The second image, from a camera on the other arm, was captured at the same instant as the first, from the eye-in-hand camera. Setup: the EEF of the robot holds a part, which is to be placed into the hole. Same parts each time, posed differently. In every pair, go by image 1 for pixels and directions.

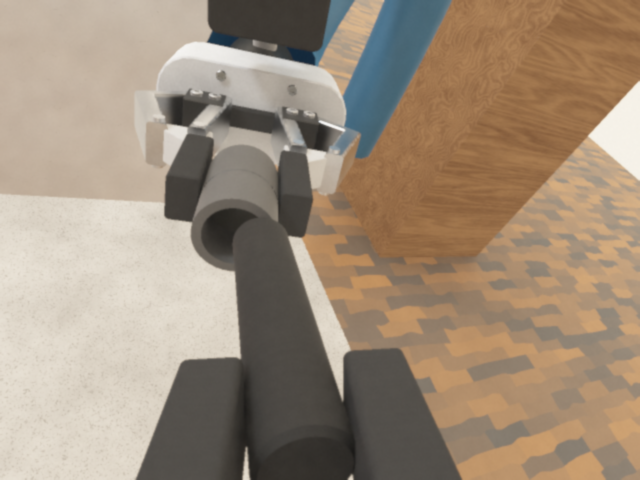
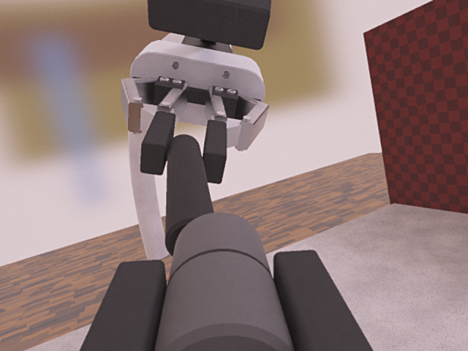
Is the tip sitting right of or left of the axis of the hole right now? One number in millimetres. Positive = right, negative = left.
7.7
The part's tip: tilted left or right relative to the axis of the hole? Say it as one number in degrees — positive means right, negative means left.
-6
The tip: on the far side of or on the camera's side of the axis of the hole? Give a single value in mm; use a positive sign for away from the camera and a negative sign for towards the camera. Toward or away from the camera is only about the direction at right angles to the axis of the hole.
-1.5
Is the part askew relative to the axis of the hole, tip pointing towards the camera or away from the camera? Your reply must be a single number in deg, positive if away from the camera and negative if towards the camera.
8
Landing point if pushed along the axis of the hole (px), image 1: [261, 235]

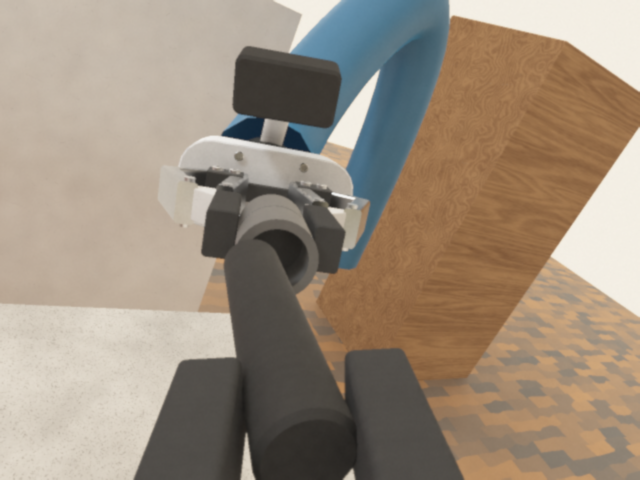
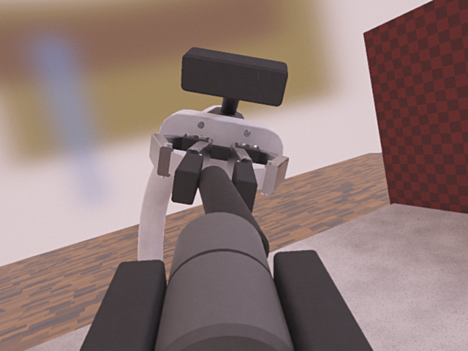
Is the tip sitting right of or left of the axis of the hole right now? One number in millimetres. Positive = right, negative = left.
-7.6
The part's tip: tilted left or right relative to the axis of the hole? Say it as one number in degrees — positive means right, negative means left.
-6
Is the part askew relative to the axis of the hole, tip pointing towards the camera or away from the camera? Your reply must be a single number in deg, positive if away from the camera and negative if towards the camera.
-3
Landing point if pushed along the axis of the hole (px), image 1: [251, 262]

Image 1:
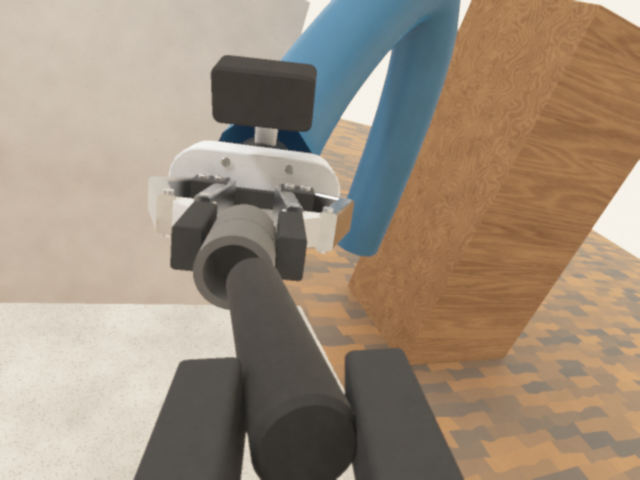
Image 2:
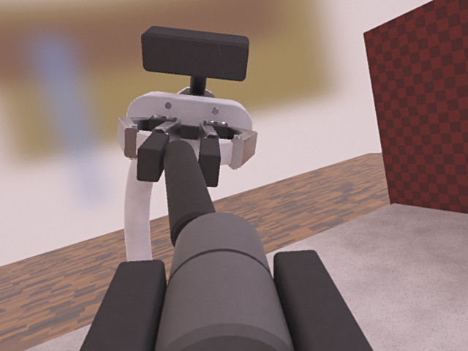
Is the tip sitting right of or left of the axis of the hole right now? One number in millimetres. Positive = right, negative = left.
6.4
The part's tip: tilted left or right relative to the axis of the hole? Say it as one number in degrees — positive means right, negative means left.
-8
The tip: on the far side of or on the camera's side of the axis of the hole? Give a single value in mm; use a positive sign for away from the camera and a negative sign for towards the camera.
-1.9
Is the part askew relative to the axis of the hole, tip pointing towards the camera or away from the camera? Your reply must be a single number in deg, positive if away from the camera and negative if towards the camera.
7
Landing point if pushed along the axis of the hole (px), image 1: [255, 272]

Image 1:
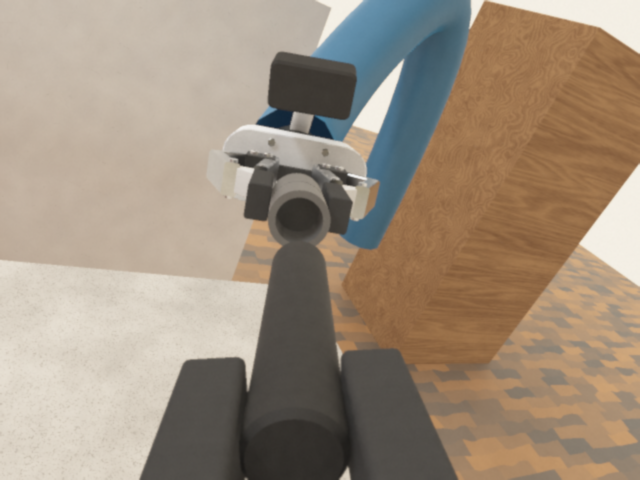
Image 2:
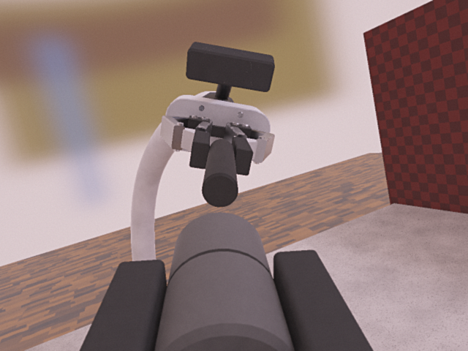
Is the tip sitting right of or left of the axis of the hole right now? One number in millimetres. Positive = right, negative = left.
-1.8
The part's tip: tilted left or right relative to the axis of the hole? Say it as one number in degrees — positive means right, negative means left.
2
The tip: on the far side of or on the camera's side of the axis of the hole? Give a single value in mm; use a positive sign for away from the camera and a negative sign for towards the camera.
-0.2
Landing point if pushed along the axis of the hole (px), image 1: [294, 221]

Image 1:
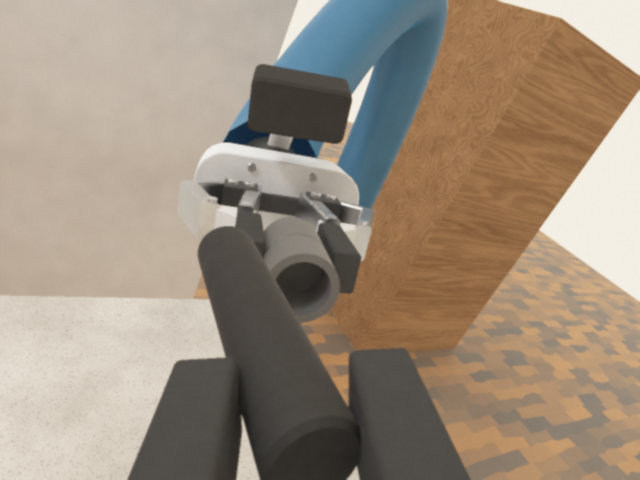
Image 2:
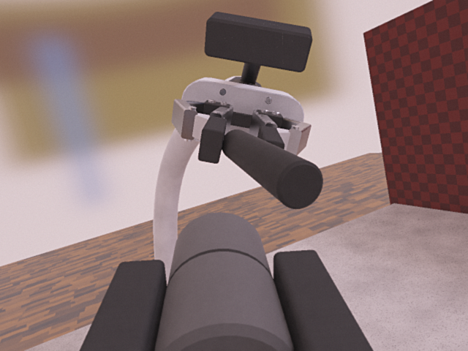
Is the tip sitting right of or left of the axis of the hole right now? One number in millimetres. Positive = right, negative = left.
-21.6
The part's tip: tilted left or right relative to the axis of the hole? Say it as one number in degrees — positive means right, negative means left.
-11
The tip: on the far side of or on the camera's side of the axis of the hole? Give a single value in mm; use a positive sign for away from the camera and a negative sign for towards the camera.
-21.7
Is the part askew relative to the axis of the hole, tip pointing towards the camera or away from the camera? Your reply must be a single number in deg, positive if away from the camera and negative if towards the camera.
-5
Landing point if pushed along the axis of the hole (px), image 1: [226, 237]
